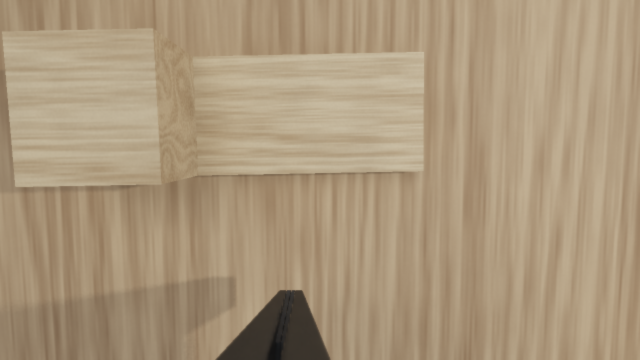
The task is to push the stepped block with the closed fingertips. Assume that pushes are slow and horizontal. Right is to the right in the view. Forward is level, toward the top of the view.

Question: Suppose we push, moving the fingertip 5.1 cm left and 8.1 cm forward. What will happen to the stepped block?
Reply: It slides along with almost no turn.

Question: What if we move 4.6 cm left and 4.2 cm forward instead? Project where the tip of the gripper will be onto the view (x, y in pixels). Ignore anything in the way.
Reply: (154, 187)

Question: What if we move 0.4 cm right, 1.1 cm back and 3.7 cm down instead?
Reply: (307, 297)

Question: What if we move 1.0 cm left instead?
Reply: (263, 307)
